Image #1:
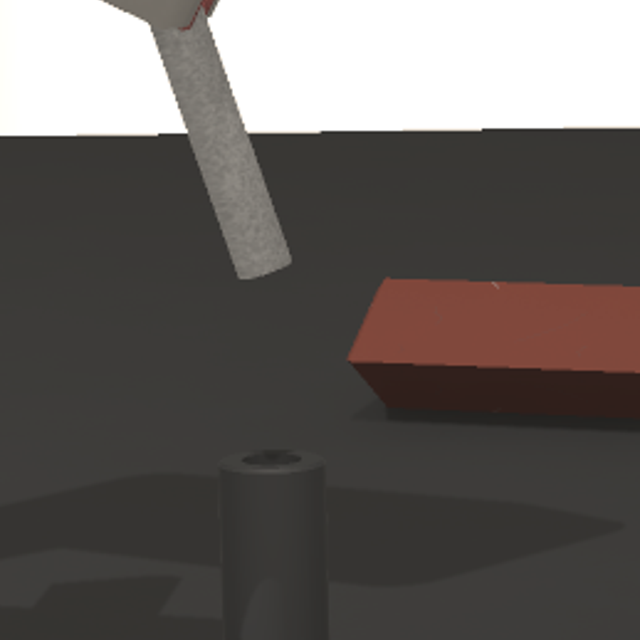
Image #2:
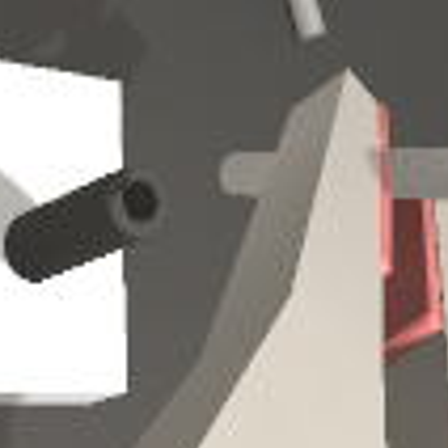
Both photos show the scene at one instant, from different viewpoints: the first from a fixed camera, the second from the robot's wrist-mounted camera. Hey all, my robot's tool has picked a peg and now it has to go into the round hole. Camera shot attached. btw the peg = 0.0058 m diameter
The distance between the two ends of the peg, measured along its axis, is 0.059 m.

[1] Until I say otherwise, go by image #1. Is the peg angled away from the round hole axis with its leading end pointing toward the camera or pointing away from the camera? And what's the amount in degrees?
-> away, 1 degree
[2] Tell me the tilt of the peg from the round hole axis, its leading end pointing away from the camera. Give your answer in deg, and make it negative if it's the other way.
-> 1
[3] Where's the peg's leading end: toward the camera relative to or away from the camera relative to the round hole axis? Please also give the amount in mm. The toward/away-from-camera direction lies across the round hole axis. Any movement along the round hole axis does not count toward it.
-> toward, 2.2 mm
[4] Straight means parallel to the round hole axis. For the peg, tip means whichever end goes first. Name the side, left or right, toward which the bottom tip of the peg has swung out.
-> right
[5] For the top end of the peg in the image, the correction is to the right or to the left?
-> right
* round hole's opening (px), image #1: (271, 459)
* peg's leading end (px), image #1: (265, 269)
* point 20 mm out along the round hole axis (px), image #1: (267, 272)
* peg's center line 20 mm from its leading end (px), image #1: (201, 87)
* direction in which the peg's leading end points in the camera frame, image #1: [0.30, 0.92, 0.23]
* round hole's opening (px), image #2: (140, 201)
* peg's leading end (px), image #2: (237, 173)
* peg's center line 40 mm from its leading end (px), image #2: (411, 173)
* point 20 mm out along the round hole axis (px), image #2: (224, 164)
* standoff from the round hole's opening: 20.5 mm
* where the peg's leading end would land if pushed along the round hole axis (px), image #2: (150, 210)
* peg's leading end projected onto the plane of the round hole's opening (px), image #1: (270, 463)
